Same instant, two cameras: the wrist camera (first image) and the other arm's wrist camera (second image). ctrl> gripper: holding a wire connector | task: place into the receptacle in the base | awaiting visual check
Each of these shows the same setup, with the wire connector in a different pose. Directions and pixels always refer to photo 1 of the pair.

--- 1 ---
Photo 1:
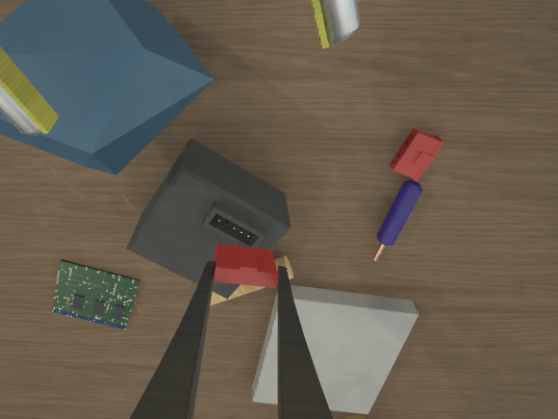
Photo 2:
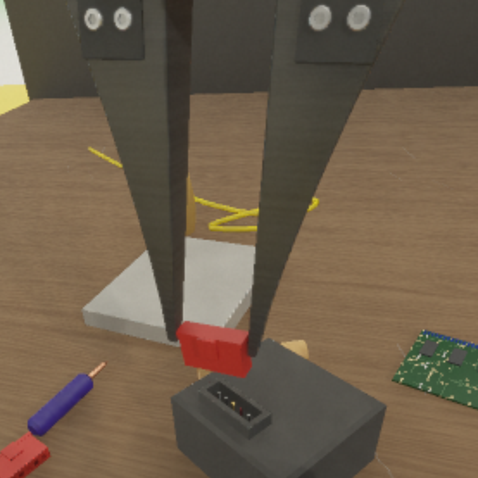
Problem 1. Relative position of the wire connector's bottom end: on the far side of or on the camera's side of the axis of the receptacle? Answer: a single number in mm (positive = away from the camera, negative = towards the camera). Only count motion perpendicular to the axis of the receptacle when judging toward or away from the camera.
-4

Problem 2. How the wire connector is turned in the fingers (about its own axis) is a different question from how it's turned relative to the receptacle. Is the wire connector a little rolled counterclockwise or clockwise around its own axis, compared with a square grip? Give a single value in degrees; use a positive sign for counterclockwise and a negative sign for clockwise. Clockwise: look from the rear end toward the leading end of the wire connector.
-10

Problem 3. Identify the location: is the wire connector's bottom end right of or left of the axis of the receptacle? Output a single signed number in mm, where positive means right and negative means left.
4

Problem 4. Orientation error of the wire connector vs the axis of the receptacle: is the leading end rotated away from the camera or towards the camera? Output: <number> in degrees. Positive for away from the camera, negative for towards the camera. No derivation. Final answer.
2

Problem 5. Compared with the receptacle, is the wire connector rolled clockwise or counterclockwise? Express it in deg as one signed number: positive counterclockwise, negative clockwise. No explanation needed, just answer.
22
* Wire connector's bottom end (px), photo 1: (242, 252)
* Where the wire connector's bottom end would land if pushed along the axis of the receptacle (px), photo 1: (243, 224)

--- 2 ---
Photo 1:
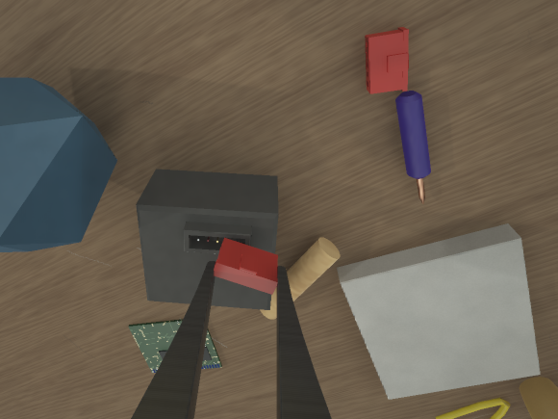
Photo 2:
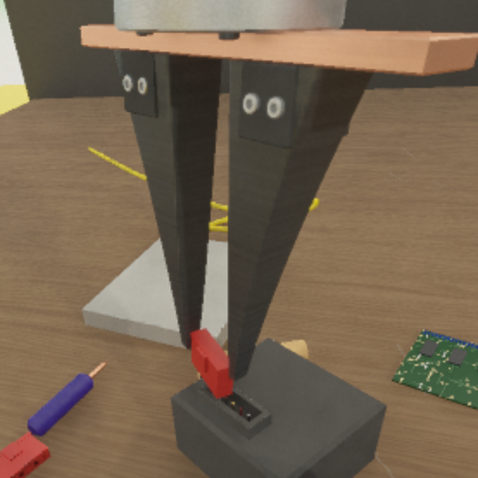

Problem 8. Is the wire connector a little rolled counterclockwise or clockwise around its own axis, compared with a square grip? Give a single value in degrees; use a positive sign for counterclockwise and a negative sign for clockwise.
-16

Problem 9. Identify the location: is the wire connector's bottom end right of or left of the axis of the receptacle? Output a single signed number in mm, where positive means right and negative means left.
14

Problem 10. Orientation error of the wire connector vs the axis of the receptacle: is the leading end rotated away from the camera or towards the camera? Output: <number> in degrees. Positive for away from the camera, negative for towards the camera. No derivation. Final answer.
-2

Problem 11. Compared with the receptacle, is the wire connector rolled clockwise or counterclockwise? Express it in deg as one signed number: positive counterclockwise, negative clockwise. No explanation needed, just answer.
-16
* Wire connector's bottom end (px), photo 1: (248, 251)
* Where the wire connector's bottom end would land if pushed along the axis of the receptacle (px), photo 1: (249, 247)

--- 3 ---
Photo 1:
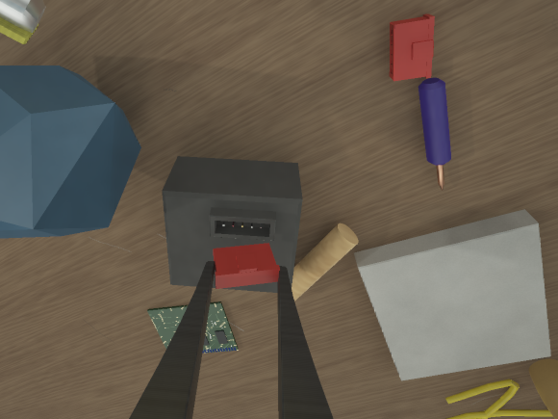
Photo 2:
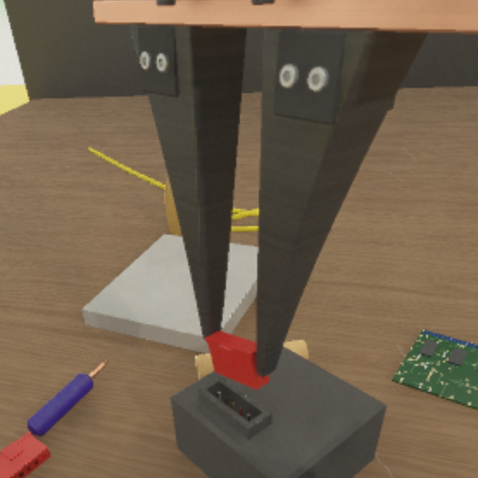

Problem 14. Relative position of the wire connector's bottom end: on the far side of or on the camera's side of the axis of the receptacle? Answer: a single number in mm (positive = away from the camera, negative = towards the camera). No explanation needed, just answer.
5

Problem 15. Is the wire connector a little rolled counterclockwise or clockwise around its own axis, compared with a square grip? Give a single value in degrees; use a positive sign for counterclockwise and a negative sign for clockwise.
0

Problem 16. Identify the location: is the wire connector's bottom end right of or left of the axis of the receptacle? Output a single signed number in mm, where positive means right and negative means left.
1

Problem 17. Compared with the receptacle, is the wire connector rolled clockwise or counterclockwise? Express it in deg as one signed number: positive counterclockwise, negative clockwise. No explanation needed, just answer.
0
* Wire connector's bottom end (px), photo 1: (241, 251)
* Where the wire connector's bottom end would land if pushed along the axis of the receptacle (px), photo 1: (242, 236)

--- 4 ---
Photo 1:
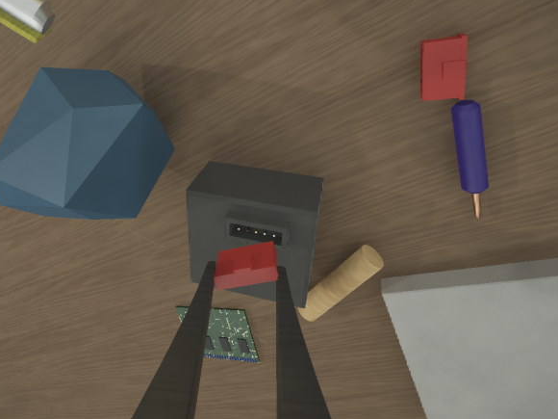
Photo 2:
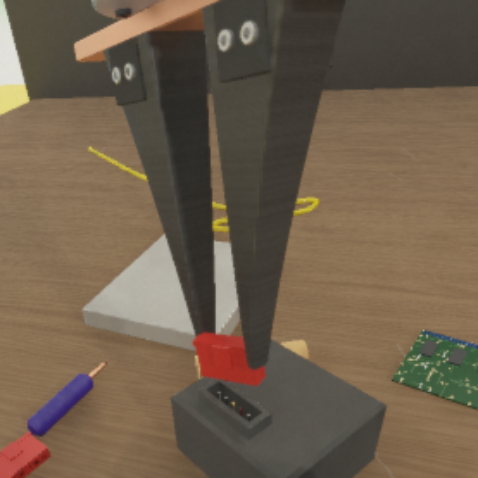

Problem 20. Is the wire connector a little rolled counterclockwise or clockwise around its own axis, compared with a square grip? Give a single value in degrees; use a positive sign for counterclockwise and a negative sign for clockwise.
18

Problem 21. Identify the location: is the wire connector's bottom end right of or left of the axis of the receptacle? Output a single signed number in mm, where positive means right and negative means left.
0

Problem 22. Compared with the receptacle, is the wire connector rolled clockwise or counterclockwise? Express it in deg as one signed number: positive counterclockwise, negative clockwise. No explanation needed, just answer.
18
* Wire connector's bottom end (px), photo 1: (247, 251)
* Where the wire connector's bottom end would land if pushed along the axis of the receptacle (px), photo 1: (254, 234)
